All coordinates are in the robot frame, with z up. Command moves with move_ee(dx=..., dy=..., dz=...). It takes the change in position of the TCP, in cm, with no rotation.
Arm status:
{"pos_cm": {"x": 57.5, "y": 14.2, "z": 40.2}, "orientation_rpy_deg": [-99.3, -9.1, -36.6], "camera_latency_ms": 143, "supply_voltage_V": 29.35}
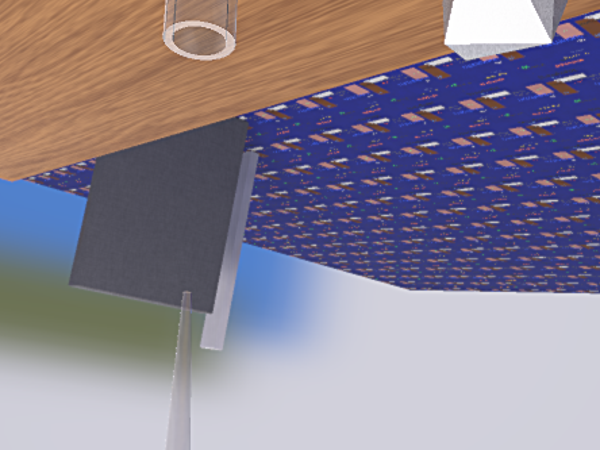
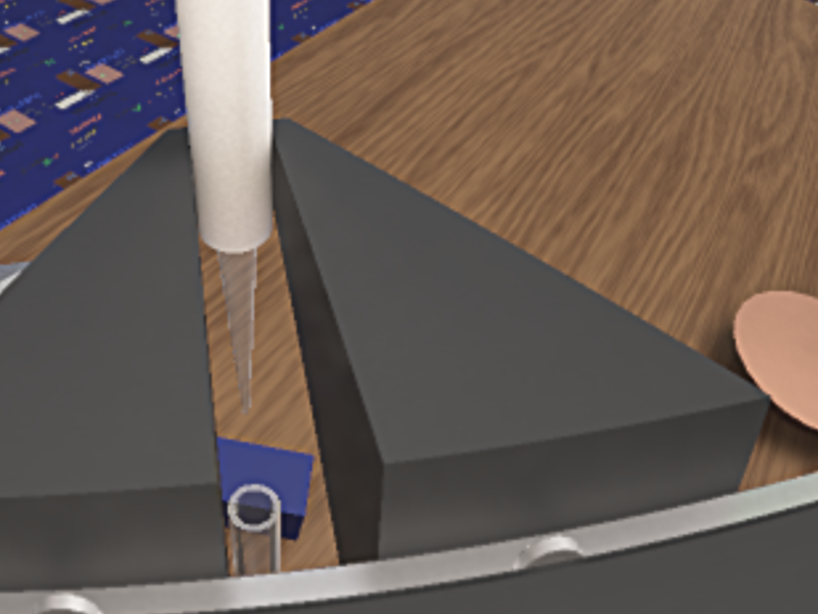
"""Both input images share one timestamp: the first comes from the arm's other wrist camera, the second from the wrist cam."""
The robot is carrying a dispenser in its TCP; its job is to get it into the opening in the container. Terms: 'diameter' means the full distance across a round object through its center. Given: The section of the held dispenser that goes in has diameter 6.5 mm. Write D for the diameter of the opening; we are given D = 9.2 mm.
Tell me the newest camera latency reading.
143 ms
